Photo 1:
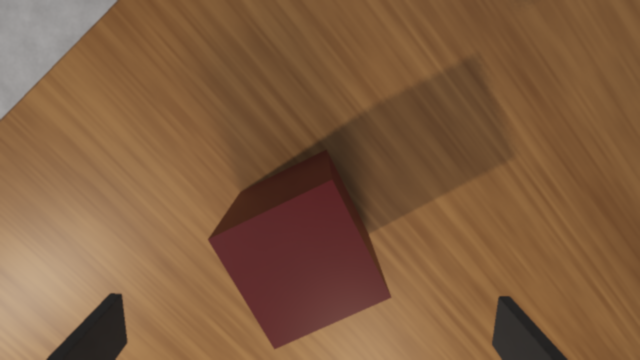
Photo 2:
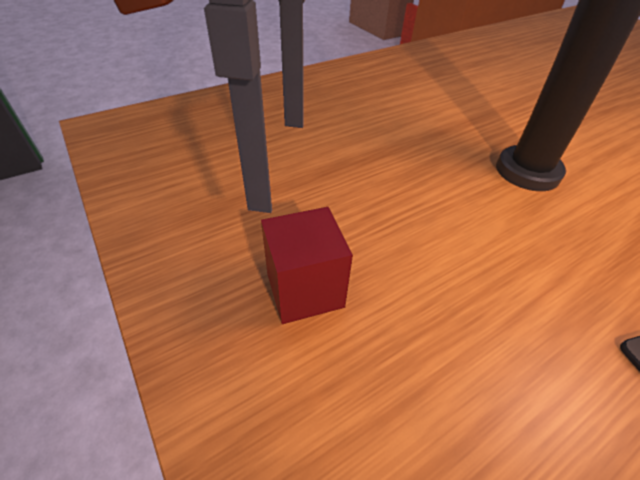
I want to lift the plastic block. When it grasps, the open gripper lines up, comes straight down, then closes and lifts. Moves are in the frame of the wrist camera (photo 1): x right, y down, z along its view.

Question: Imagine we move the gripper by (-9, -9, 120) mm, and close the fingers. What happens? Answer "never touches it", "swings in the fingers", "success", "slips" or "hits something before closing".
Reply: success
